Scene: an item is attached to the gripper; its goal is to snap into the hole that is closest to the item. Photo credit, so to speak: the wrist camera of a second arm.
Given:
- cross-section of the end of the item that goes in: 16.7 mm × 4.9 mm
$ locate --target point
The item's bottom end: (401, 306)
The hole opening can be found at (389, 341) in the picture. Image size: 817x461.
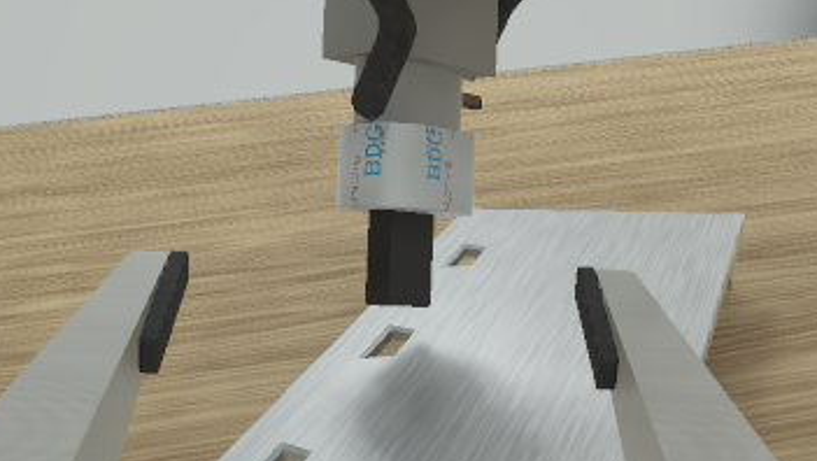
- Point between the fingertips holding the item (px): (417, 93)
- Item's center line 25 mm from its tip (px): (405, 187)
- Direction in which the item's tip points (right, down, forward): [-0.04, 0.99, -0.09]
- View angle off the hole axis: 69 degrees
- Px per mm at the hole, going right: 4.7
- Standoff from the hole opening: 8.1 mm
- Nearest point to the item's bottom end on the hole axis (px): (386, 305)
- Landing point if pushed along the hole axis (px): (404, 342)
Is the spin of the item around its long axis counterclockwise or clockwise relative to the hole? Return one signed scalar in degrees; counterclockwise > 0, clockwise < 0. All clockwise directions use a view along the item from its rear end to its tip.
-24
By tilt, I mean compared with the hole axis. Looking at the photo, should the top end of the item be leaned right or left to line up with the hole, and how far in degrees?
Left, 7°
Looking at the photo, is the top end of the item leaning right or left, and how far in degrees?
Right, 7°
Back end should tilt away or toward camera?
toward
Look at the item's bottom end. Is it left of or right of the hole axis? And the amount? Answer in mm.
Right, 3.0 mm
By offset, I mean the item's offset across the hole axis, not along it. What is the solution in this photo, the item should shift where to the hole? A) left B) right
A
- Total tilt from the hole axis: 20 degrees
